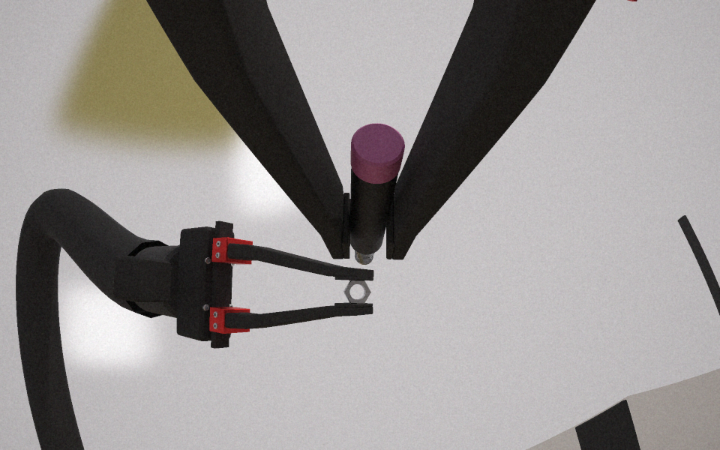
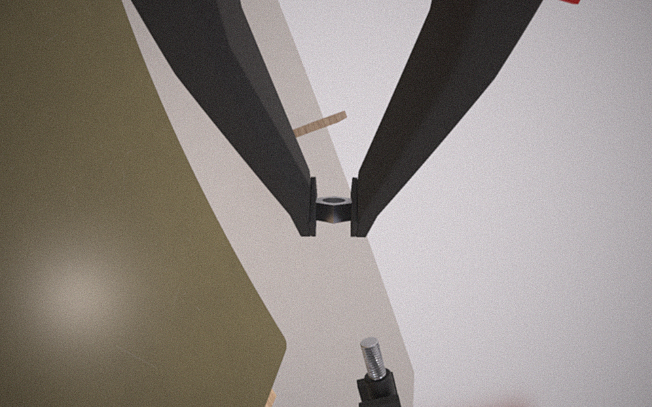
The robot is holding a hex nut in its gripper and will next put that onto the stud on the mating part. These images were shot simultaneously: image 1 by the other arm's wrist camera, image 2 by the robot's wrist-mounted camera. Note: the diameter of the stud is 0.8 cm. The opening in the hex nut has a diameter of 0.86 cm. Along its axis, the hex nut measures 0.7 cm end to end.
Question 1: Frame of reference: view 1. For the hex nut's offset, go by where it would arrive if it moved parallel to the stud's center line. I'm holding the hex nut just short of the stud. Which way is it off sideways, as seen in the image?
Left.

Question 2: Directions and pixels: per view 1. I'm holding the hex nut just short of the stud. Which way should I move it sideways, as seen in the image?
Right.

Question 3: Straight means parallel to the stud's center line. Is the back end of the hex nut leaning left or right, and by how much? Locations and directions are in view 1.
Left, 6.5°

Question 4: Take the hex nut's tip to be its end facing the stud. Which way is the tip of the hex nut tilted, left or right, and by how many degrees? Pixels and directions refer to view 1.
Right, 6.5 degrees

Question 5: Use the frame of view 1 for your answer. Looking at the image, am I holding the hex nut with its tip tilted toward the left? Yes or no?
No

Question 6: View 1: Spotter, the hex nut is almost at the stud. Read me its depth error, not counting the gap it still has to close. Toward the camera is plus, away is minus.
+1 mm

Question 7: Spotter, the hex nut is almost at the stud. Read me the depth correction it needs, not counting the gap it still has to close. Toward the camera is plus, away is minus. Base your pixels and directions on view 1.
-1 mm

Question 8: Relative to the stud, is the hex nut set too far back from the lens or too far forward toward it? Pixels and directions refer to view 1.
Too far forward toward the lens, 1 mm.

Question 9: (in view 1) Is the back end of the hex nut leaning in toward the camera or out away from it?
away

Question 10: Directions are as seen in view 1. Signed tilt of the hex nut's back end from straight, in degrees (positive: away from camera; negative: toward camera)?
+14.6°

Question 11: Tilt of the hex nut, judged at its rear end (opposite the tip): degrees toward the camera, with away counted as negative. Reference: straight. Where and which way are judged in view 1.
-14.6°
